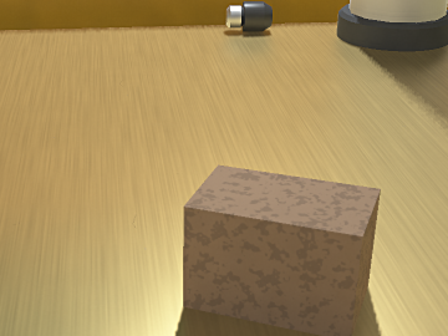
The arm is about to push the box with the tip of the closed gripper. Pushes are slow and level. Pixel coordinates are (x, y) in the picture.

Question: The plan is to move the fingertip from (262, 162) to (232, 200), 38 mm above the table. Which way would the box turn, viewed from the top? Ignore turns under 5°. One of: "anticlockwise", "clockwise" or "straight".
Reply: anticlockwise
